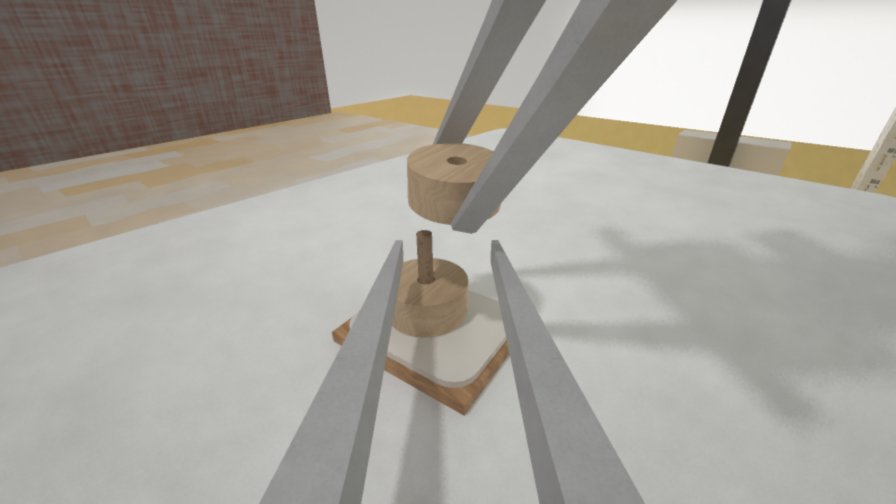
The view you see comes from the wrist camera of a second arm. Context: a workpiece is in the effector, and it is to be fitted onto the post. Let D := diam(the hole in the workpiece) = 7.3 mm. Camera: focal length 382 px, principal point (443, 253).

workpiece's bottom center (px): (454, 201)
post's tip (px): (424, 233)
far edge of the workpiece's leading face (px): (452, 180)
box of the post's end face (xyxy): [416, 229, 432, 237]
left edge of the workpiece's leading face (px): (408, 200)
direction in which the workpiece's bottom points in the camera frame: [-0.03, 0.81, 0.59]
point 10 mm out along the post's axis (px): (423, 209)
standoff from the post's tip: 11.7 mm
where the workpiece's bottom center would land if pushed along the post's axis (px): (454, 228)
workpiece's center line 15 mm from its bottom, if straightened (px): (454, 161)
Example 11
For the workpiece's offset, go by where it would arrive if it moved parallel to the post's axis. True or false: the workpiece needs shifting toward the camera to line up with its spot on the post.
True
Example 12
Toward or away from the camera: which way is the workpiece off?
Away from the camera
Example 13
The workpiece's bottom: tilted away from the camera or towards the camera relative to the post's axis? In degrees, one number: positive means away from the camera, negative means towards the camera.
6
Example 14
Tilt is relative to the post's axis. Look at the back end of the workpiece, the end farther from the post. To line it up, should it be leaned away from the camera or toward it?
Away
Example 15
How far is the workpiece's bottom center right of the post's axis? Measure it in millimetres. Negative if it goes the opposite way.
11.7
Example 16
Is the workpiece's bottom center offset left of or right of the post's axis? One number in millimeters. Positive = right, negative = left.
11.7
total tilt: 7°
